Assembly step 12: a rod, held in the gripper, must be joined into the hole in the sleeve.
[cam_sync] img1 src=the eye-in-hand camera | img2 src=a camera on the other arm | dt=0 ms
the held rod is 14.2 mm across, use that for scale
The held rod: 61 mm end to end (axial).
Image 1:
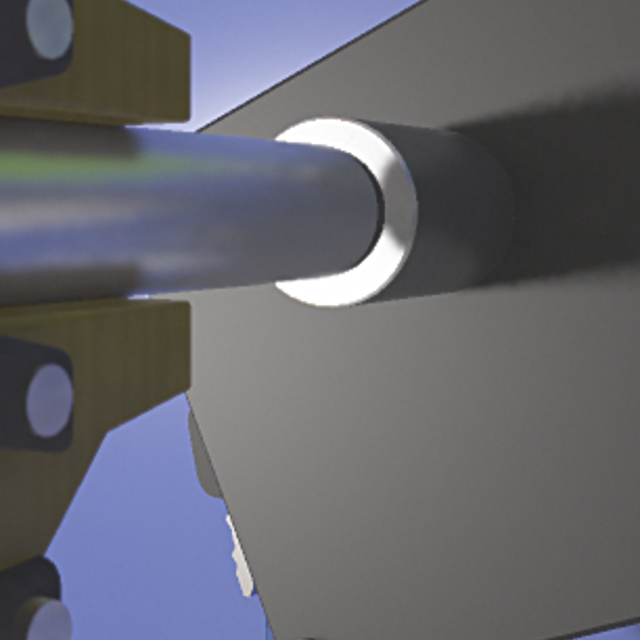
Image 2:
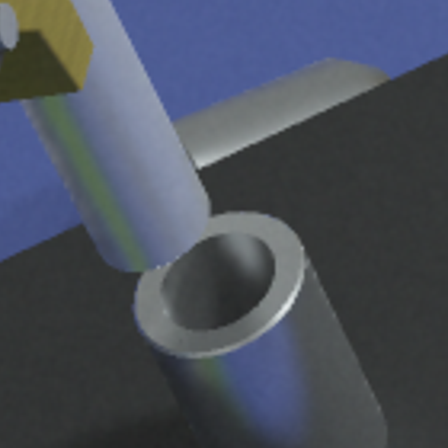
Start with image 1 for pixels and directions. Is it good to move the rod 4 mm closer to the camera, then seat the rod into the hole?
Not yet. That move goes the wrong way. Shift the rod 4 mm farther from the camera. Then slide it straight in.
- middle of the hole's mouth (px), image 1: (324, 212)
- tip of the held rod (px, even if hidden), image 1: (318, 211)
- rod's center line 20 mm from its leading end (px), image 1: (216, 211)
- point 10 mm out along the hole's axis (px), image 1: (281, 212)
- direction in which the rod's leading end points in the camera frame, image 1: [0.61, 0.00, 0.79]
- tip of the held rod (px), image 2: (156, 229)
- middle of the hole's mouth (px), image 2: (217, 280)
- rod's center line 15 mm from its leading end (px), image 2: (109, 139)
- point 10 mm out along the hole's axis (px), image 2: (188, 222)
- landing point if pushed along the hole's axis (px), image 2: (184, 284)
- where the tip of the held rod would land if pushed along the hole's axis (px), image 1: (359, 211)

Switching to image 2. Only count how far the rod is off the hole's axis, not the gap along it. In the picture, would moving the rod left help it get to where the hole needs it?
No

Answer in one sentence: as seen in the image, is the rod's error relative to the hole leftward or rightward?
Its error is leftward.
